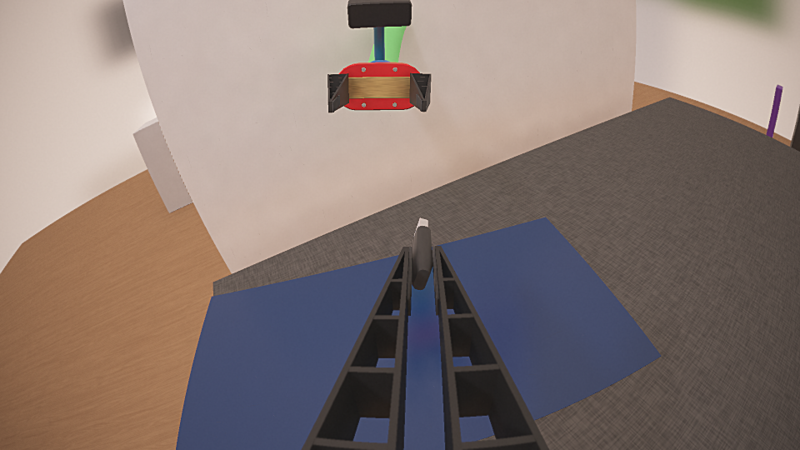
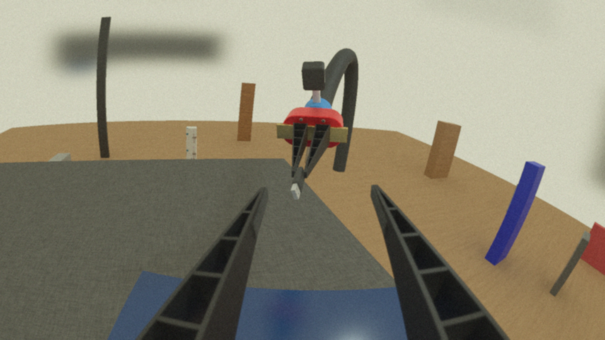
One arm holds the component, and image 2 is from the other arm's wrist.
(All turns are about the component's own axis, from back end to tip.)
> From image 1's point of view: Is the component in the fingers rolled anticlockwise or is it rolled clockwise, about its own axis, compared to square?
Clockwise
